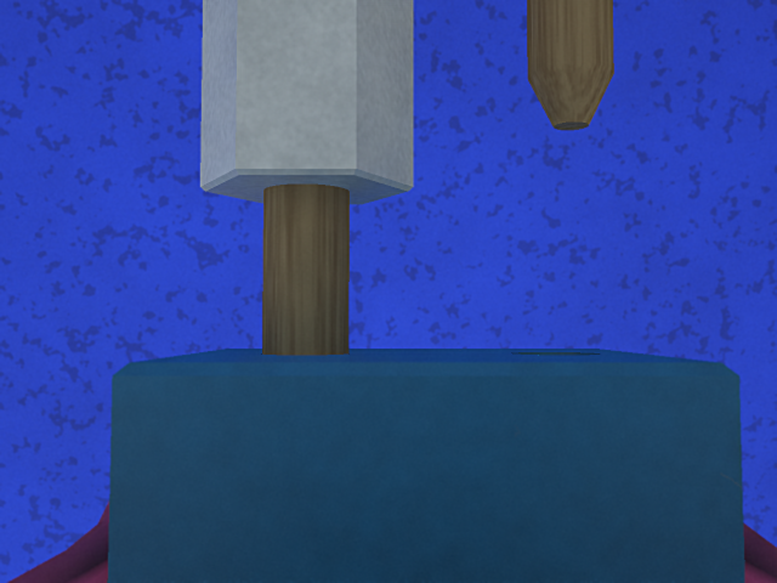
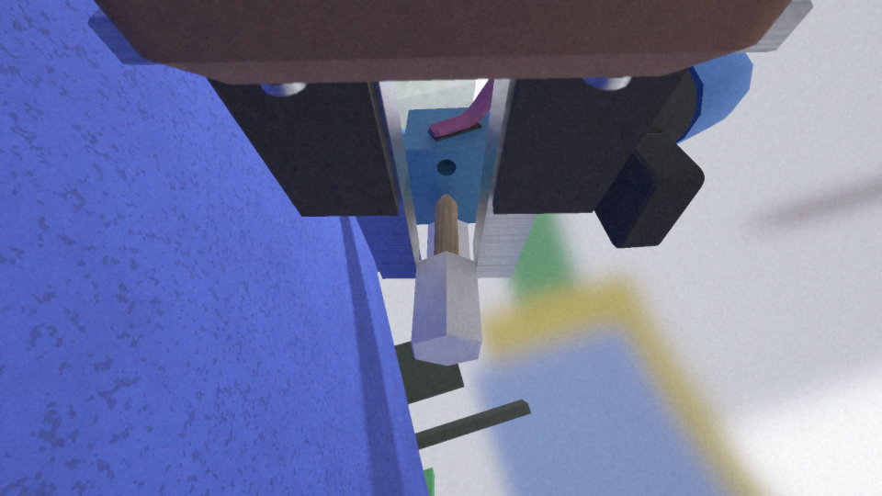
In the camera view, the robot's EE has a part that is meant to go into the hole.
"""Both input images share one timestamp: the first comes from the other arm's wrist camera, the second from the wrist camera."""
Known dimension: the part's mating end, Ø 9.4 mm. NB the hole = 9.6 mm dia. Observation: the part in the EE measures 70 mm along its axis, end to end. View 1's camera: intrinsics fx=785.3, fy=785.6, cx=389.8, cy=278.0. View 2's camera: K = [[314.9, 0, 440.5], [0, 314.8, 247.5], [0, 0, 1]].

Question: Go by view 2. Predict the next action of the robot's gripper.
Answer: Shift the part 0.0021 m away from the camera. Then slide it straight in.
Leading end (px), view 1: x=571, y=126
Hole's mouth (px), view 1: x=555, y=353
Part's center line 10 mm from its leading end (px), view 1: x=569, y=37
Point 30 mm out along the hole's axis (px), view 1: x=552, y=80
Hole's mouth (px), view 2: x=446, y=167
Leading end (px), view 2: x=446, y=197
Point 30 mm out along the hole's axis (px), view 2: x=446, y=208
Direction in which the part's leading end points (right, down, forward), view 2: [0.01, -0.76, 0.65]
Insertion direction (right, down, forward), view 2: [0.01, -0.76, 0.65]
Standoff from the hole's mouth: 0.0249 m
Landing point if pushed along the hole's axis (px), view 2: x=445, y=164
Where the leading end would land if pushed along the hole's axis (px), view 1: x=574, y=353
